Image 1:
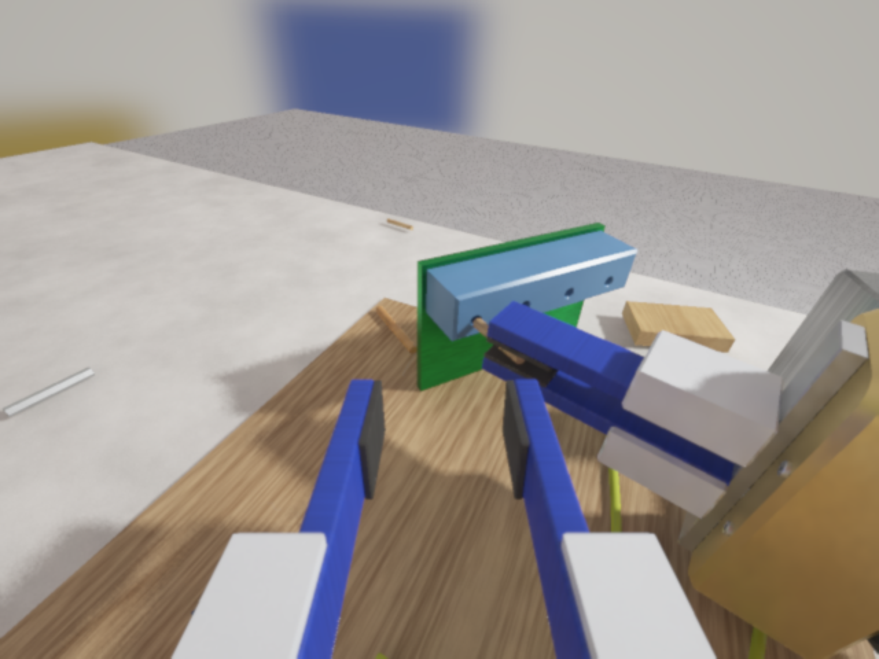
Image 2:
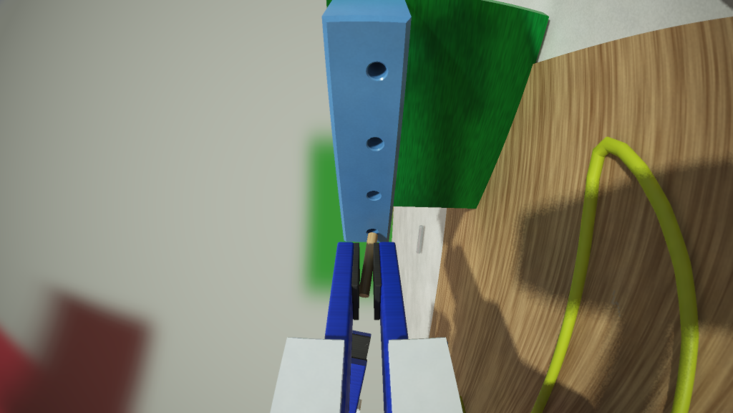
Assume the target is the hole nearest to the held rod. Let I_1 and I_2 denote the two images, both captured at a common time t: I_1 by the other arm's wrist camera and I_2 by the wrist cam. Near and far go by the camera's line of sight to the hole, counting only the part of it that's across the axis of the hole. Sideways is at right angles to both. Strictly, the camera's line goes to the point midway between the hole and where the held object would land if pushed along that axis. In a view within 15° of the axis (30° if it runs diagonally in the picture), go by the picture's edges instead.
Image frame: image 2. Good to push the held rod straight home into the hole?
No. Swing the held rod's back end 6 degrees to the right, pivoting on its leading end. Then slide it straight in.
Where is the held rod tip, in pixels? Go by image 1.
[477, 323]
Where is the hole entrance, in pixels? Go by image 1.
[475, 320]
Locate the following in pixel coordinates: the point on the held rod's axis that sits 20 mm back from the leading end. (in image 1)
[502, 343]
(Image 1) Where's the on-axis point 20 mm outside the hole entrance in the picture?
[500, 344]
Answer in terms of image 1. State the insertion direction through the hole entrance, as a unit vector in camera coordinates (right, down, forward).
[-0.48, -0.53, 0.70]
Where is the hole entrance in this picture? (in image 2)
[372, 232]
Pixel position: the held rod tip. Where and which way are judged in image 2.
[372, 235]
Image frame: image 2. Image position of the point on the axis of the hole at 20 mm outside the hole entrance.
[371, 267]
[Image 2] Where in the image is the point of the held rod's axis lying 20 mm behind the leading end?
[367, 269]
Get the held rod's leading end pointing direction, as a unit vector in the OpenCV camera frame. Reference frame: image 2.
[0.14, -0.78, 0.60]
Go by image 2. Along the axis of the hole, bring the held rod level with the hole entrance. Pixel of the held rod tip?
[372, 232]
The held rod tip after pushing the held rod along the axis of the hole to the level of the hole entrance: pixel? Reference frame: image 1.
[475, 321]
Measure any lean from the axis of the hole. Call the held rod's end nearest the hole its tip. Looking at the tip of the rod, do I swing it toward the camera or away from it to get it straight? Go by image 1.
Toward
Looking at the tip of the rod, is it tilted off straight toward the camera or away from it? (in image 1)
Away
